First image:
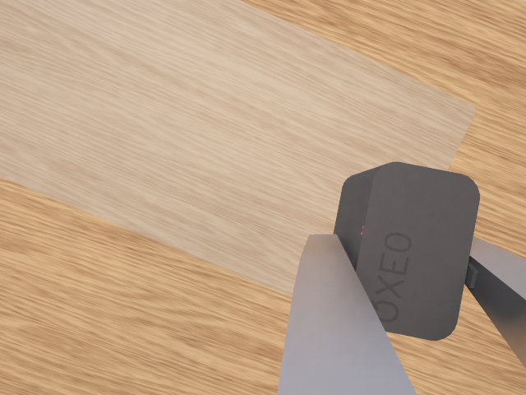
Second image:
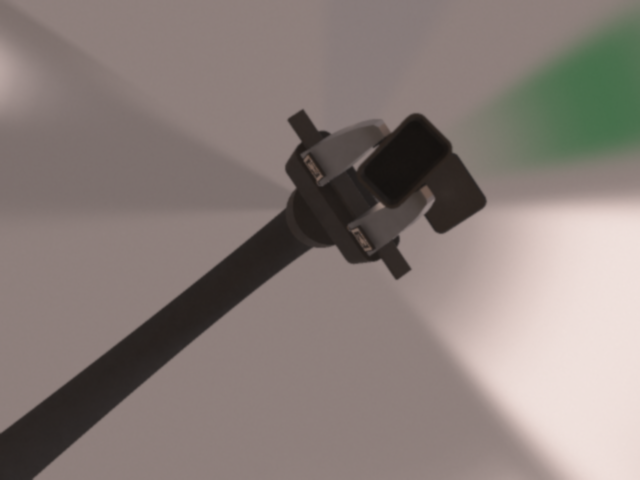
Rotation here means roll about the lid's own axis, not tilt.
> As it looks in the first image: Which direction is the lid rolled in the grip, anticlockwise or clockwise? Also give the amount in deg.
clockwise, 11°

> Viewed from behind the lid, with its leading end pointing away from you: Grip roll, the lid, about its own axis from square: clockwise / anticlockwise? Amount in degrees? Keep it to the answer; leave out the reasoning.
clockwise, 11°

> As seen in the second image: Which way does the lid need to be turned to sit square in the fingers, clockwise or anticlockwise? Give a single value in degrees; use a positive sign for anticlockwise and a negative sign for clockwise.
-11

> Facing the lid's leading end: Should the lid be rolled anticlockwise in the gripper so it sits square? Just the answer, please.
no
